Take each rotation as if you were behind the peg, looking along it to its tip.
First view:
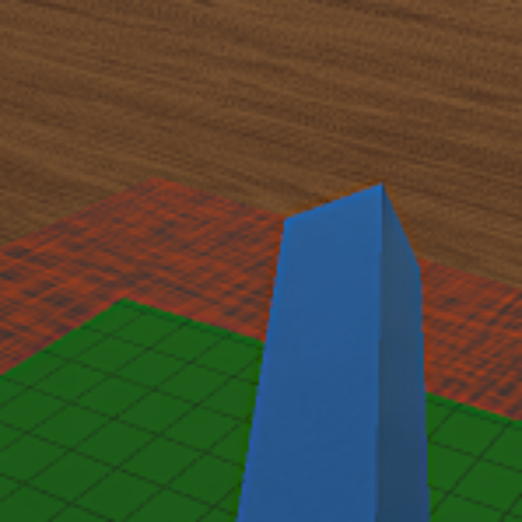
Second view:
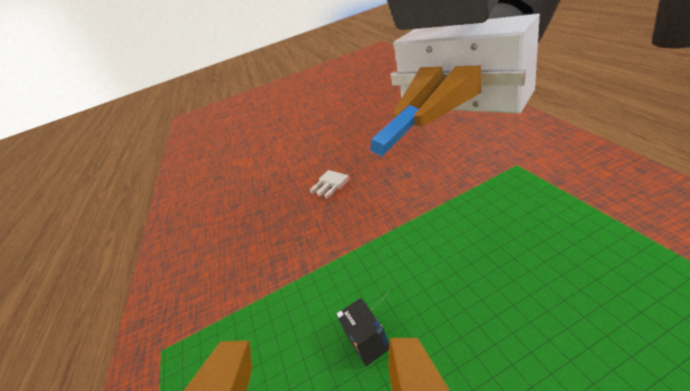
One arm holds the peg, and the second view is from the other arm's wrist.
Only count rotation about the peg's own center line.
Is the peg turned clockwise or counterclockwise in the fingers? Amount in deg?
21° counterclockwise
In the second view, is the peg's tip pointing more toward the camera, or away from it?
toward
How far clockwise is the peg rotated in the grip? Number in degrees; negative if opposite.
-21
